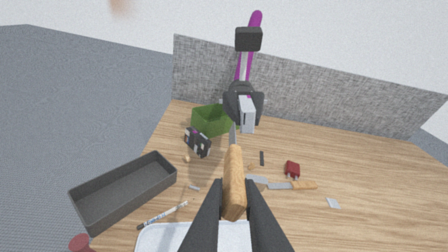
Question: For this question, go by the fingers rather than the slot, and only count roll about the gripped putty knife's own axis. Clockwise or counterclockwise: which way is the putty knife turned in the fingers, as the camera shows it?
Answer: clockwise
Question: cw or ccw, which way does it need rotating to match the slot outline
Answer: ccw
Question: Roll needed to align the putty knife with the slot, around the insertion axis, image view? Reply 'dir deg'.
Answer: ccw 24
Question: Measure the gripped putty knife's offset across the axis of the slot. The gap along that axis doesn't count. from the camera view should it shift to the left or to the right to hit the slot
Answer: to the right
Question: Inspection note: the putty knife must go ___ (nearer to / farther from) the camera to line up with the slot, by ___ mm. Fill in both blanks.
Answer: Nearer to, 8.5 mm
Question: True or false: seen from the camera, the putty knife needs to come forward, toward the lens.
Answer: True
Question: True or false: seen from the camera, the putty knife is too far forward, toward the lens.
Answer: False
